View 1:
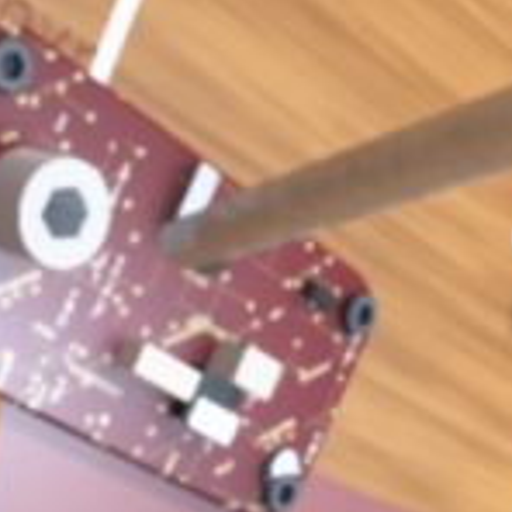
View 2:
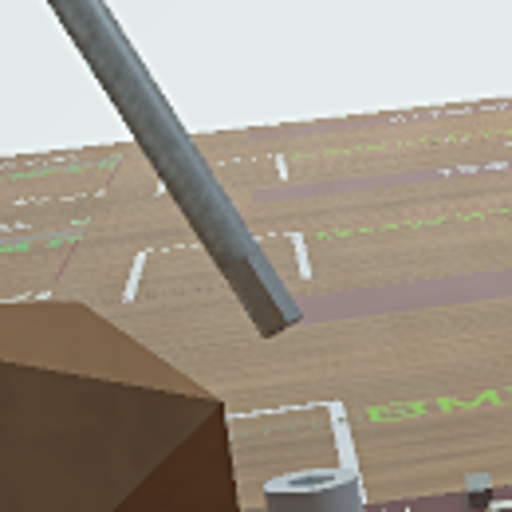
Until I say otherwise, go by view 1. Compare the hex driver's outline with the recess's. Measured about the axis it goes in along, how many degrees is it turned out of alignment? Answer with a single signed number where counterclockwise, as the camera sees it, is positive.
+21 degrees
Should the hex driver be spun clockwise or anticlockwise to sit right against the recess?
clockwise
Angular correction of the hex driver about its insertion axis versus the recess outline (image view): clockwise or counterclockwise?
clockwise
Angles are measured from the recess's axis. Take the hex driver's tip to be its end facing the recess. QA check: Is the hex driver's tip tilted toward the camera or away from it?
The tip is tilted 21° away from the camera.
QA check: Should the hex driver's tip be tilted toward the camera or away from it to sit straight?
The tip should be tilted 21° toward the camera.
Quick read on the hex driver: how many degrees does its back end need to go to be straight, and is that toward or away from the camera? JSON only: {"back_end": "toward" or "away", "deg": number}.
{"back_end": "away", "deg": 21}
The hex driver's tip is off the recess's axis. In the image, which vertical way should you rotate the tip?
Up
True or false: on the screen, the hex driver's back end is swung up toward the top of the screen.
True
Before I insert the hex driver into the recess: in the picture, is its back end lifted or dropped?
Lifted
